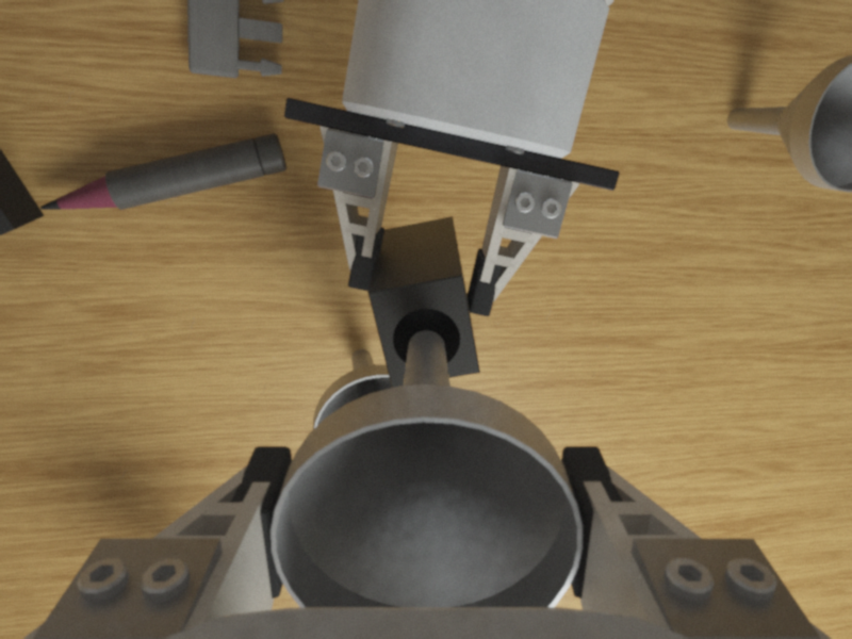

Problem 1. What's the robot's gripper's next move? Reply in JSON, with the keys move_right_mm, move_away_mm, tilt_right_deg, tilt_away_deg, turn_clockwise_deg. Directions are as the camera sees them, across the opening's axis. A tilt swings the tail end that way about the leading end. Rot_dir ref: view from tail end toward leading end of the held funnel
{"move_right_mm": 0.0, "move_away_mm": 0.0, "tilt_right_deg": 0, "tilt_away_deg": 0, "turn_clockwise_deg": 0}
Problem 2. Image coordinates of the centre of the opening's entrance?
(426, 339)
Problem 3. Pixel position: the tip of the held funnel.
(426, 347)
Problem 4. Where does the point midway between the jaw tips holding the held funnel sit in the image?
(426, 487)
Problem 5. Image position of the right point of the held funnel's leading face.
(444, 347)
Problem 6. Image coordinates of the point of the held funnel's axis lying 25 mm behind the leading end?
(426, 391)
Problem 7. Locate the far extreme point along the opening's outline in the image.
(426, 369)
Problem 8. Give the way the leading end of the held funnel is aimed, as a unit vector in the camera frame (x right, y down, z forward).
[0.00, -0.40, 0.92]
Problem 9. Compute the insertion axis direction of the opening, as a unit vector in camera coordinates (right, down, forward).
[0.00, -0.40, 0.92]
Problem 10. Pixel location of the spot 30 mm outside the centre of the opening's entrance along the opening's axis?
(426, 392)
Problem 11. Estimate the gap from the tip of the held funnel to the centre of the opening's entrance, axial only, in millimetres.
4.7 mm
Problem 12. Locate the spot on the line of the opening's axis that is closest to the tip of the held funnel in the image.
(426, 347)
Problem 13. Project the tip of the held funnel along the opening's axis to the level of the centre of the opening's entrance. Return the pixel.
(426, 339)
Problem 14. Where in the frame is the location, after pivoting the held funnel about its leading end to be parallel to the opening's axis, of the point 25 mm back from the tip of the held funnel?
(426, 391)
